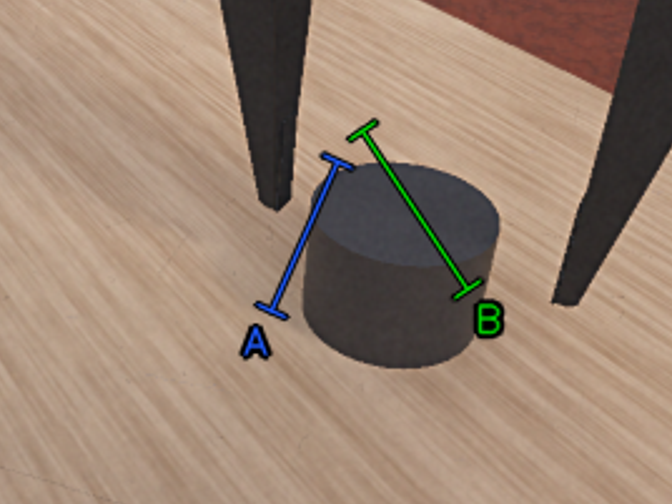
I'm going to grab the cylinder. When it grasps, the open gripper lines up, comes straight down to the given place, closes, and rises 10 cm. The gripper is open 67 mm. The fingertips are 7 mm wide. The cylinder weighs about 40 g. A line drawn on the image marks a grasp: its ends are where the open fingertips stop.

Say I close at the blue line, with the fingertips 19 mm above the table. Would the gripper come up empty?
Yes
